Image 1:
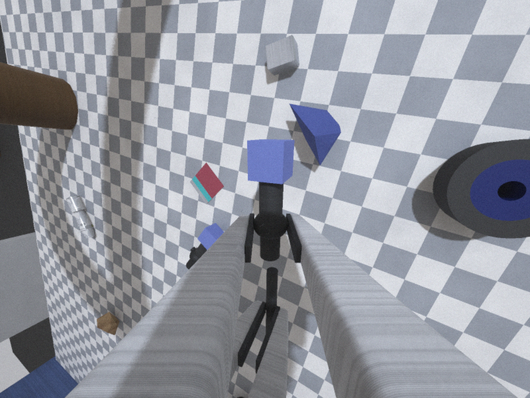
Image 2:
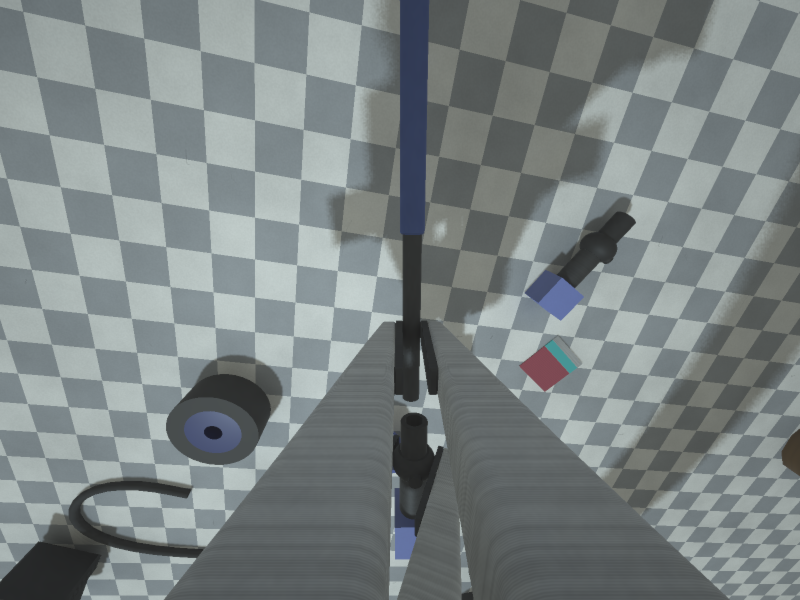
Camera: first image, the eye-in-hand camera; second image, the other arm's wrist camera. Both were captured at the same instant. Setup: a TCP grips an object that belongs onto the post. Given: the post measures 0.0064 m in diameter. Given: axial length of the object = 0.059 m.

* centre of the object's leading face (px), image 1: (269,255)
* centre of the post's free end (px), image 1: (272,270)
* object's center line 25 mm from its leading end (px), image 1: (270,212)
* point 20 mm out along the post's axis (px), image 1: (273,238)
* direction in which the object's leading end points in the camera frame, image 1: [-0.01, 0.95, 0.33]
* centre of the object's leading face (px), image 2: (414,420)
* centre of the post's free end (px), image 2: (410,396)
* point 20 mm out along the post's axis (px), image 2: (410,441)
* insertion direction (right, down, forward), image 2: [0.00, -0.97, -0.26]
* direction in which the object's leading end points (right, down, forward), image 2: [0.00, -0.97, -0.26]
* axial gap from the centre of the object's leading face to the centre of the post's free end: 9.9 mm
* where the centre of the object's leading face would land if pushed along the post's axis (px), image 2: (414,397)
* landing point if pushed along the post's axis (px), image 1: (269,270)

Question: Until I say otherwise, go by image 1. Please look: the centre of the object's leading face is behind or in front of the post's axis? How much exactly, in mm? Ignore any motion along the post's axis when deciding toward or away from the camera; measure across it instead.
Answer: 0.1 mm in front
